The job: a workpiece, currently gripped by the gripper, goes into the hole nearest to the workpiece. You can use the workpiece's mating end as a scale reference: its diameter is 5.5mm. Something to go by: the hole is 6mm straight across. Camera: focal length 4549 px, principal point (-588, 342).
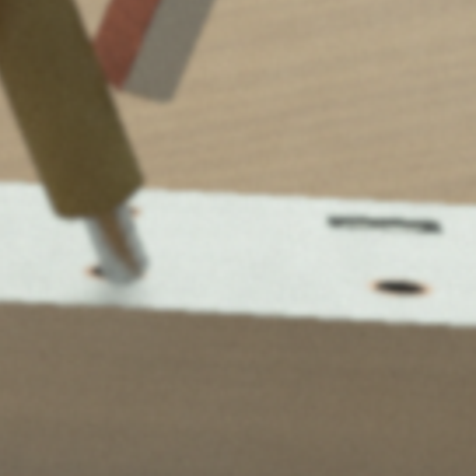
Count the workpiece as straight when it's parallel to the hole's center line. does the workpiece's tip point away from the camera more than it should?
yes

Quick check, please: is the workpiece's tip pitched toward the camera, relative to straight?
No

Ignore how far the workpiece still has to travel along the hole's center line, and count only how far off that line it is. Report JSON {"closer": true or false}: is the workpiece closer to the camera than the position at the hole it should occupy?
{"closer": true}

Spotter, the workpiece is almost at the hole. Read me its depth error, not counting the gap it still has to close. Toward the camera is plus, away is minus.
+4.7 mm

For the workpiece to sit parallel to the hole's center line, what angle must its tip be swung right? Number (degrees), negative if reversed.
-22

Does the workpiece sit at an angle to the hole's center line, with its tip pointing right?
Yes

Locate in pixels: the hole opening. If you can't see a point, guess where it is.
(114, 273)

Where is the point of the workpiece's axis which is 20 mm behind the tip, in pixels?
(71, 127)

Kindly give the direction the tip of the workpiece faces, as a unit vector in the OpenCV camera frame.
[0.39, 0.83, 0.39]

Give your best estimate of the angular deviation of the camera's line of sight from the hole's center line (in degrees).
73

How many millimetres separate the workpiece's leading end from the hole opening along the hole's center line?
1.1 mm

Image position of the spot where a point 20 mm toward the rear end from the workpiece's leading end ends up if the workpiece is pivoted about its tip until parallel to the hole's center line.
(141, 107)

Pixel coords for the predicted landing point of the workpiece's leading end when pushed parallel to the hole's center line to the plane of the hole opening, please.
(129, 286)
